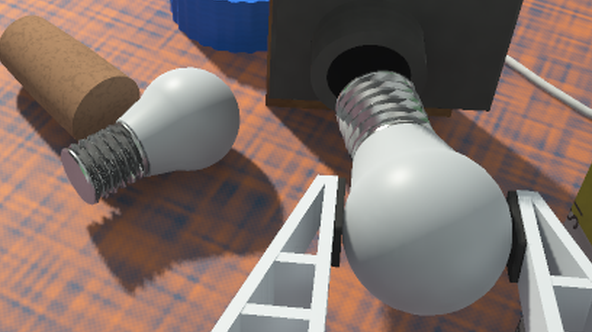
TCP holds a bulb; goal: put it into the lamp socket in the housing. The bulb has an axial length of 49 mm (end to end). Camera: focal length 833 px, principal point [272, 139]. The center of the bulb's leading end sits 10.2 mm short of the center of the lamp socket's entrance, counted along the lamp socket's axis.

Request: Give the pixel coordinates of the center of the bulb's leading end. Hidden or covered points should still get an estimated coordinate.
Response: [374, 101]
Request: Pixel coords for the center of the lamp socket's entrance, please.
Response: [368, 77]
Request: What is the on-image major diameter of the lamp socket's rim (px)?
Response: 84 px
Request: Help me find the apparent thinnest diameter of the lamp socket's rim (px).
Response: 63 px
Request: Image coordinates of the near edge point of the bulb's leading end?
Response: [373, 71]
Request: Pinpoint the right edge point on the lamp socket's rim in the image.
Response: [411, 75]
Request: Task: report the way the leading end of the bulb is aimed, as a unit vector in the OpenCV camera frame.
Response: [-0.16, -0.66, 0.74]
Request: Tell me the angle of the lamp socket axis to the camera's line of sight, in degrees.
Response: 41.4°
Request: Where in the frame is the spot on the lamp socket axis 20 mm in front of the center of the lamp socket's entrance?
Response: [371, 144]
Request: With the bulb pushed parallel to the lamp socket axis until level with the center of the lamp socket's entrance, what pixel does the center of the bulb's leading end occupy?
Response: [373, 68]
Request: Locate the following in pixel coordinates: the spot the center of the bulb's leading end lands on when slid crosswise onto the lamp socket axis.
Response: [370, 110]
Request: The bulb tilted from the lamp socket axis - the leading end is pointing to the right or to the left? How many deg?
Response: Left, 12.3°
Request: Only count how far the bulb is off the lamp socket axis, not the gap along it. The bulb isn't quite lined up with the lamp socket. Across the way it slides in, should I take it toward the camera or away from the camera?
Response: away
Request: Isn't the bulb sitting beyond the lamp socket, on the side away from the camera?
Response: No
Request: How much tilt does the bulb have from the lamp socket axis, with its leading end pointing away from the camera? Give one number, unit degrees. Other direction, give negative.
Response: +2.7
